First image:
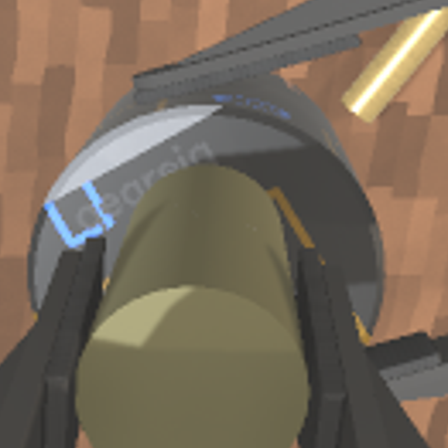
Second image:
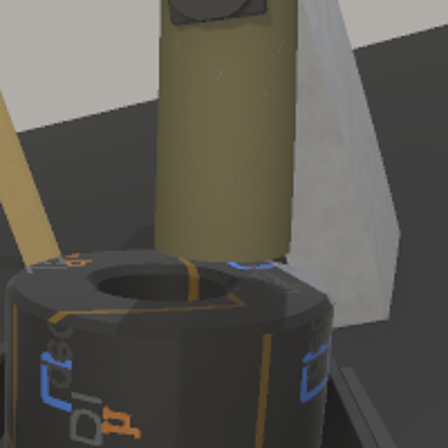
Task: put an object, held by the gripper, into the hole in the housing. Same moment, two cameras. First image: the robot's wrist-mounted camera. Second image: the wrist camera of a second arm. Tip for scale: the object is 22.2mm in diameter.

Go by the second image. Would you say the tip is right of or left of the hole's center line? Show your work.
Tip at (222, 246), hole at (163, 280)
Gap along the axis ≈ 6.7 mm
Pushed straight in, it lands at (220, 286)
Its miss has a component of 57.2 px right
Scale that way ≈ 6.07 px/mm
Offset = 57.2 / 6.07 = 9.4 mm
So: Right
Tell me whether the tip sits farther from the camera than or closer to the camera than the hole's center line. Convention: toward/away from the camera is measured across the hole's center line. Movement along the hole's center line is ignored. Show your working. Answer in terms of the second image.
The second image: tip at (222, 246), hole at (163, 280)
The first image: tip at (205, 238), hole at (203, 289)
Let g be the gap along the axis, d the offset away from the second image's camera, and s the offset to the right in the second image
s ≈ 9.4 mm
In the second image it looks 5.8 mm out along the axis: 0.97 g + 0.24 d - 0.01 s = 5.8
In the first image it looks -0.5 mm across the axis (right is positive): -0.95 d - 0.31 s = -0.5
Solving: g = 6.7 mm, d = -2.5 mm
So: Closer
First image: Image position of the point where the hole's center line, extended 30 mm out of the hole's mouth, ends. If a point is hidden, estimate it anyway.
(196, 352)
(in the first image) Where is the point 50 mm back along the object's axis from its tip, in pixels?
(195, 347)
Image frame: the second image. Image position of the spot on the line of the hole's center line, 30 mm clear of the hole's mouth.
(169, 101)
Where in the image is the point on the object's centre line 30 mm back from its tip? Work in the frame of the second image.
(228, 61)
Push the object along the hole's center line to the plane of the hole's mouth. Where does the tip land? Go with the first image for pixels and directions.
(206, 227)
